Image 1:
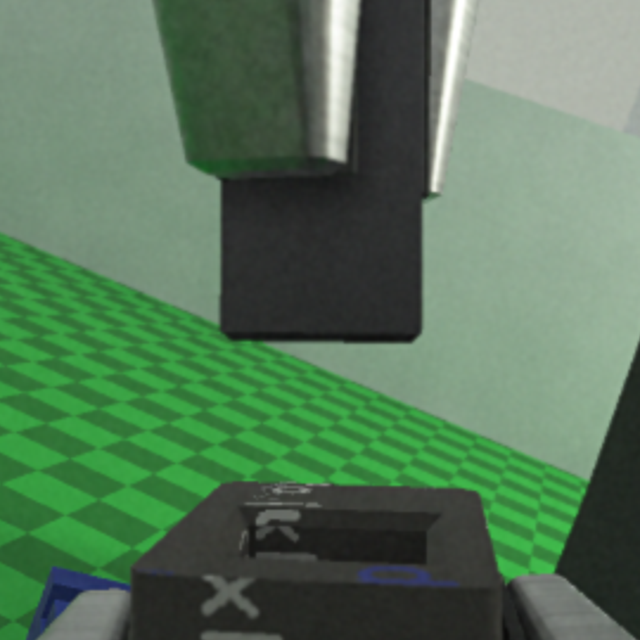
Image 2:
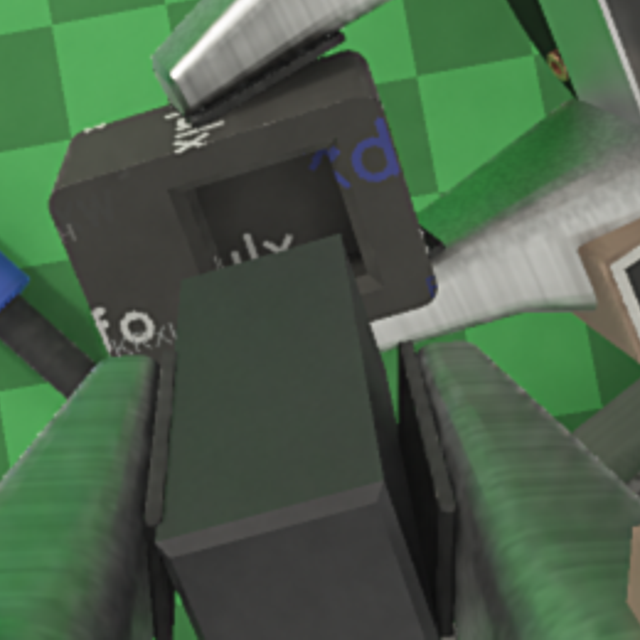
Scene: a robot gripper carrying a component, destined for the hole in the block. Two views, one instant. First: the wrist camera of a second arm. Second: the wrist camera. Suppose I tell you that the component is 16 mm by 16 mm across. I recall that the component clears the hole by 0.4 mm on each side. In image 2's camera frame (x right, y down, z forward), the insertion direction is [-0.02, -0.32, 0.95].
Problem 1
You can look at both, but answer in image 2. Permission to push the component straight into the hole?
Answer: Yes. It's lined up and straight, so slide it straight in.
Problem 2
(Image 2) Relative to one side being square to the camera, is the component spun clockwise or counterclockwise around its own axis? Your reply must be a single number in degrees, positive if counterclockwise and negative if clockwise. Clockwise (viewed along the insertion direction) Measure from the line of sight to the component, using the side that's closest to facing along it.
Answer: 14
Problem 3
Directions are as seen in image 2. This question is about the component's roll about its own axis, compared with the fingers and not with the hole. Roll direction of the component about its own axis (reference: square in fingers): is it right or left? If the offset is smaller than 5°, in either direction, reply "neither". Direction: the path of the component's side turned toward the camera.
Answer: Left
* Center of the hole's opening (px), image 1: (329, 532)
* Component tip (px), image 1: (328, 339)
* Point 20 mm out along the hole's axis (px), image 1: (331, 300)
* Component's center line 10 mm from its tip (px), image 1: (329, 223)
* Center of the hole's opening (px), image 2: (278, 239)
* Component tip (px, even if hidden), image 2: (285, 320)
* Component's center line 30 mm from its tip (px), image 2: (299, 545)
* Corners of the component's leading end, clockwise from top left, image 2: (192, 280), (333, 239), (374, 360), (238, 398)
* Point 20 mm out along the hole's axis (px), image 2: (285, 338)
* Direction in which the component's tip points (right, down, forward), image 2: [-0.01, -0.32, 0.95]
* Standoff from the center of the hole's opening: 16.7 mm
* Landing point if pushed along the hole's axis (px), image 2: (279, 240)
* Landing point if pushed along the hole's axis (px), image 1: (327, 532)
